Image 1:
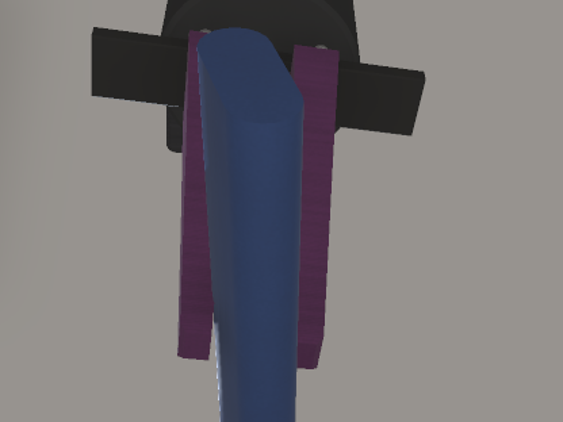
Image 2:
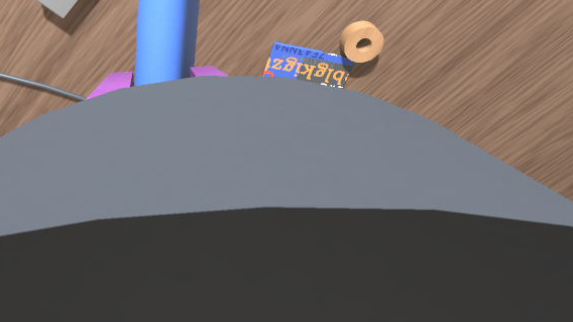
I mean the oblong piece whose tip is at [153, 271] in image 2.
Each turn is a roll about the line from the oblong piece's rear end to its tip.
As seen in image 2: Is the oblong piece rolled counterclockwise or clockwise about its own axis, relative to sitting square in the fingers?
Clockwise
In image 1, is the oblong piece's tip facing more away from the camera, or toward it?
Toward
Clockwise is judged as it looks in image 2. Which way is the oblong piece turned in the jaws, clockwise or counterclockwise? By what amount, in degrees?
Clockwise, 18.0°
